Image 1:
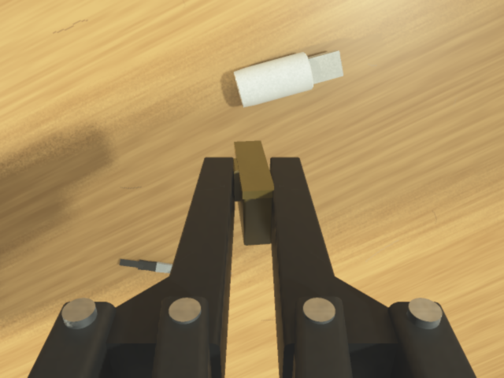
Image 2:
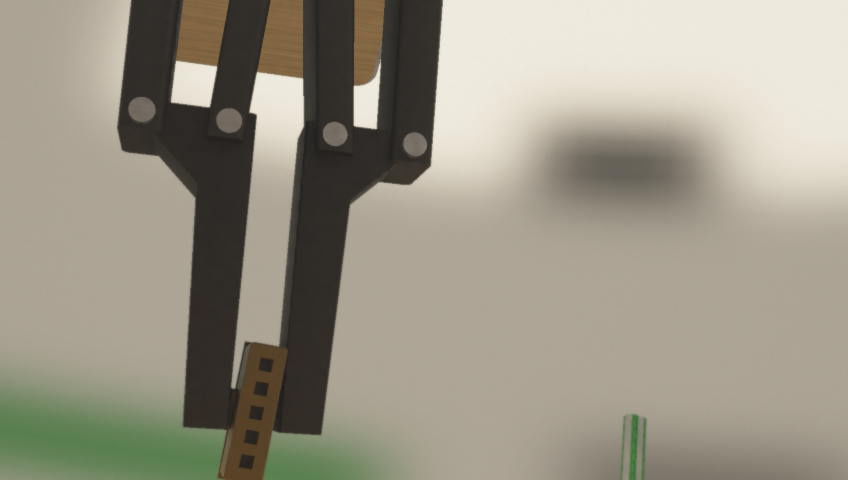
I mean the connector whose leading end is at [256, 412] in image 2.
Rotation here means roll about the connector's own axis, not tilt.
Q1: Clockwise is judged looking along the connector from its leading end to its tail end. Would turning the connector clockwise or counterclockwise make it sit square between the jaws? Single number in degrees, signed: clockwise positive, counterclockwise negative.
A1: -6.1
